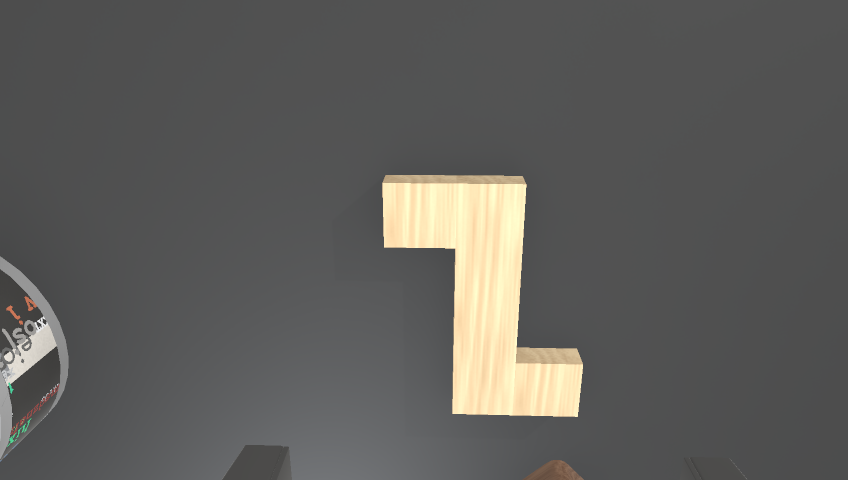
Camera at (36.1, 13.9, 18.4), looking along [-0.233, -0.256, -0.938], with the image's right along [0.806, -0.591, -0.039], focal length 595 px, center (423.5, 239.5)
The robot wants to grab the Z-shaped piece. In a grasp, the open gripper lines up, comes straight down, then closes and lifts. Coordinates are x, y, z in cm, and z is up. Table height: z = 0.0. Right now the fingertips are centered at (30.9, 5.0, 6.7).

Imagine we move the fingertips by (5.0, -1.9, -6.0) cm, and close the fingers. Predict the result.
A finger hits the Z-shaped piece on the way in.

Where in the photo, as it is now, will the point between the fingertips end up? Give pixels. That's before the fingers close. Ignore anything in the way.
(633, 309)

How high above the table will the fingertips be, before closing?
0.7 cm
